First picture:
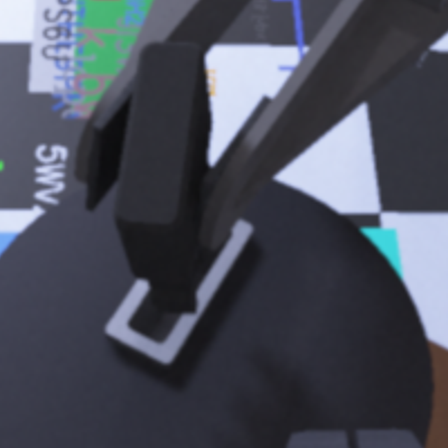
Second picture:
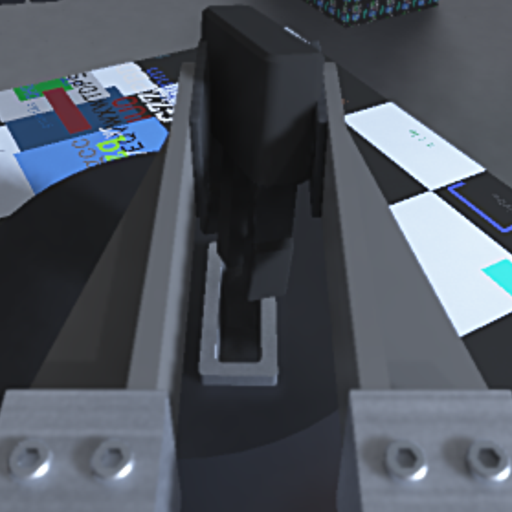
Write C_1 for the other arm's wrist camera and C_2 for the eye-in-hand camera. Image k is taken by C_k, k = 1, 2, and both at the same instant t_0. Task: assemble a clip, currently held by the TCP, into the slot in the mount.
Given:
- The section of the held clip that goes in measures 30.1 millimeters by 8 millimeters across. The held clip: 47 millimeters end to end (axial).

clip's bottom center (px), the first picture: (184, 248)
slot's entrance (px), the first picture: (181, 277)
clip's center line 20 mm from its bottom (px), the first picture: (175, 204)
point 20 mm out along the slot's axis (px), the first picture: (186, 224)
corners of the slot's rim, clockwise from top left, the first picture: (198, 212), (235, 230), (162, 346), (123, 326)
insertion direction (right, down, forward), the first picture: [-0.08, 0.54, 0.84]
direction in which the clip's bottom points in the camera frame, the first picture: [0.05, 0.42, 0.91]
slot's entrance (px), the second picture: (240, 302)
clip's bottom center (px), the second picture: (240, 259)
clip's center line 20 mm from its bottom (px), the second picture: (247, 167)
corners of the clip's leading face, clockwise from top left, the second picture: (199, 227), (234, 223), (286, 294), (246, 301)
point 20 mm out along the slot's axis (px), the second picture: (241, 227)
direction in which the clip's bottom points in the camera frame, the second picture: [-0.08, 0.93, 0.36]
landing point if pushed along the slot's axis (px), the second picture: (239, 302)
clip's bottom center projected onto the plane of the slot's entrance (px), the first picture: (182, 278)
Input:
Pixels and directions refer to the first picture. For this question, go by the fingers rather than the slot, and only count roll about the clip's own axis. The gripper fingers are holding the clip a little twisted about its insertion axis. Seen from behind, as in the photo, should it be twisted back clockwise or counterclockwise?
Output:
Clockwise
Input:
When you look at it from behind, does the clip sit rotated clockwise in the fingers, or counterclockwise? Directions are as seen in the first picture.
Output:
counterclockwise
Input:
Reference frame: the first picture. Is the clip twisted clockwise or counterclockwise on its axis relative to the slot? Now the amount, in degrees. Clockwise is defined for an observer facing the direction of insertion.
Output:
22 deg counterclockwise
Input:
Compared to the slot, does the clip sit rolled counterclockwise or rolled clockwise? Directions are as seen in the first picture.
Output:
counterclockwise
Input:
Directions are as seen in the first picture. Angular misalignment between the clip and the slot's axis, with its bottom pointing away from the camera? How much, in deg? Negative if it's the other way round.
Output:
8
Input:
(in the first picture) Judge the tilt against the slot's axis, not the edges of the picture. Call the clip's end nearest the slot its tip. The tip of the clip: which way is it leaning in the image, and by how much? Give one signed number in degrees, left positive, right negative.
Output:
-7°
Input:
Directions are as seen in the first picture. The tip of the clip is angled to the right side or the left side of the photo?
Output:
It is angled to the right side.
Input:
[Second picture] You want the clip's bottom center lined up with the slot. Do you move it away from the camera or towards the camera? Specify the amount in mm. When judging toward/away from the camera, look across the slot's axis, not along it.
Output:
0.1 mm towards
